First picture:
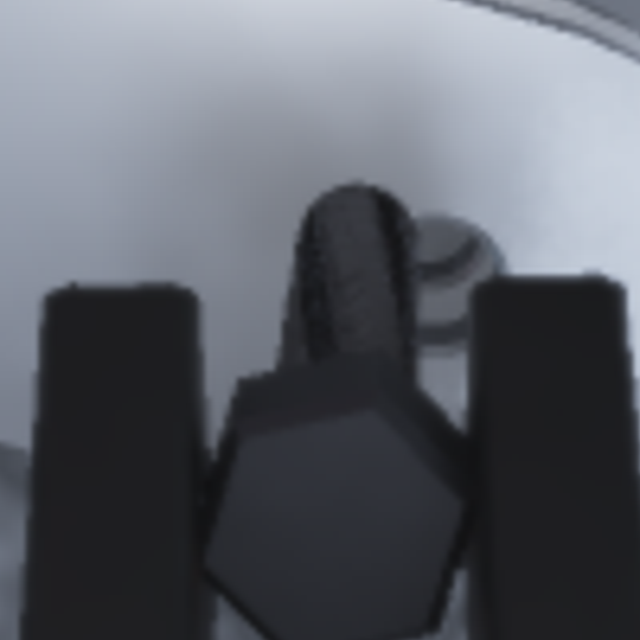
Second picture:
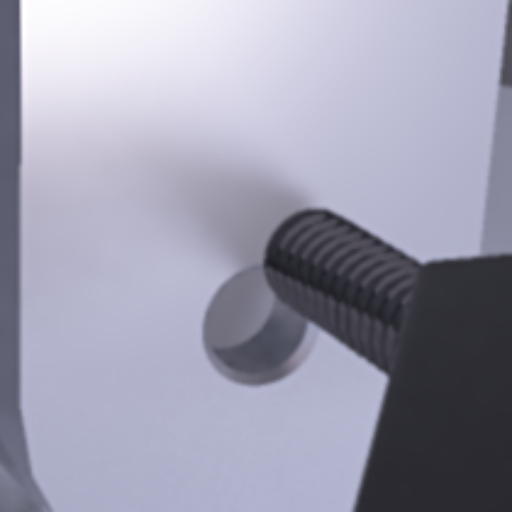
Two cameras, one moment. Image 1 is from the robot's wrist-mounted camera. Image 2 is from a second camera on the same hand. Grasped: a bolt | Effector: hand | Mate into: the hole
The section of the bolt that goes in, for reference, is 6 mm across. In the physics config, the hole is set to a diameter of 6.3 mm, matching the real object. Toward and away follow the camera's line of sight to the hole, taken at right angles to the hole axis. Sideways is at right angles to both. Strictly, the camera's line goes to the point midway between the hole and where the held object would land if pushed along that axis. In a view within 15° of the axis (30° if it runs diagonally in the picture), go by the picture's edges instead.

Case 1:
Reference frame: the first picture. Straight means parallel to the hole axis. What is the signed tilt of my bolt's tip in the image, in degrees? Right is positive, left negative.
2°
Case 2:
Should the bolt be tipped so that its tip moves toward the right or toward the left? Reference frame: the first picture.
Its tip should move toward the left.
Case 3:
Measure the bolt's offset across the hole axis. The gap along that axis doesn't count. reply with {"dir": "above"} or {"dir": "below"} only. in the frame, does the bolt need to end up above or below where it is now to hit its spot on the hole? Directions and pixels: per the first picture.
{"dir": "below"}
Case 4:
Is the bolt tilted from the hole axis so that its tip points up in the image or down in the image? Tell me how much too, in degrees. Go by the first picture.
Up, 1°
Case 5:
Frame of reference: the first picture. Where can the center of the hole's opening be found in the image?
[436, 286]
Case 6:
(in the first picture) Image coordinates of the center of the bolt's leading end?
[358, 239]
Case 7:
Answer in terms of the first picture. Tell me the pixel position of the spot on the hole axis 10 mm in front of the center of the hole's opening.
[444, 334]
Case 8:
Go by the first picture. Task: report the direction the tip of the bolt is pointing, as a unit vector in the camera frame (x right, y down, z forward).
[-0.01, -0.16, 0.99]
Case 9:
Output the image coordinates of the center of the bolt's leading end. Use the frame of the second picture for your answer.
[310, 257]
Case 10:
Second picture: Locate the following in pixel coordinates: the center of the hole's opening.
[263, 325]
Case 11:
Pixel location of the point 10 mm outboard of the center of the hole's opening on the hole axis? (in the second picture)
[346, 386]
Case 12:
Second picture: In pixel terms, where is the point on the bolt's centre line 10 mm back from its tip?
[393, 311]
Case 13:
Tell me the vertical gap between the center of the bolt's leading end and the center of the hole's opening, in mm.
2.0 mm
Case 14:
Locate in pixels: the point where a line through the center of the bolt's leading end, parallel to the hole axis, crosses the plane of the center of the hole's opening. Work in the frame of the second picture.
[293, 246]
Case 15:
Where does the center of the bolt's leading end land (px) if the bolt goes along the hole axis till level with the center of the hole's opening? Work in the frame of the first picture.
[357, 231]
